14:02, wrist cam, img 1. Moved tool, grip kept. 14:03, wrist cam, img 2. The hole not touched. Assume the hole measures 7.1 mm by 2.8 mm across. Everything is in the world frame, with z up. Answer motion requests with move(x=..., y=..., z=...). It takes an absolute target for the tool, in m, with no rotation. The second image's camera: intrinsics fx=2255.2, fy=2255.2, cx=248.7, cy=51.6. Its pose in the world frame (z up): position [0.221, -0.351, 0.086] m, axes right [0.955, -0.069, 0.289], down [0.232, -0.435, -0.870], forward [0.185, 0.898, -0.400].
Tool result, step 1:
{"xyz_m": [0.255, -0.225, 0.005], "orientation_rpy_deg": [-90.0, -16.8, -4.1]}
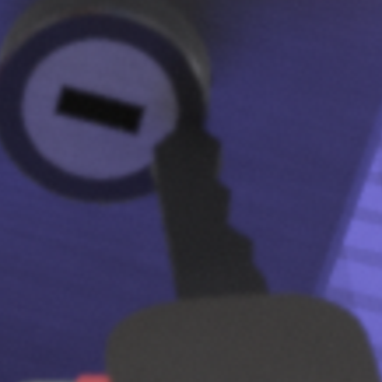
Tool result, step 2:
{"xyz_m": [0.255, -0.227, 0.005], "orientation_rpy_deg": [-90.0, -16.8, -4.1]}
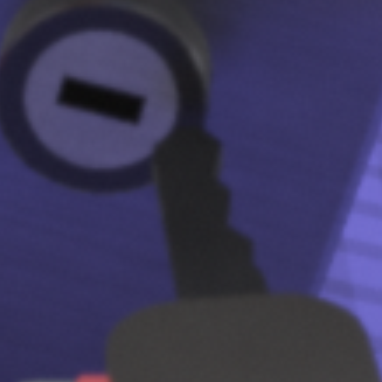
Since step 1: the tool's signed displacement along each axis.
[0.000, -0.002, 0.000]

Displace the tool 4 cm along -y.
move(x=0.255, y=-0.267, z=0.005)
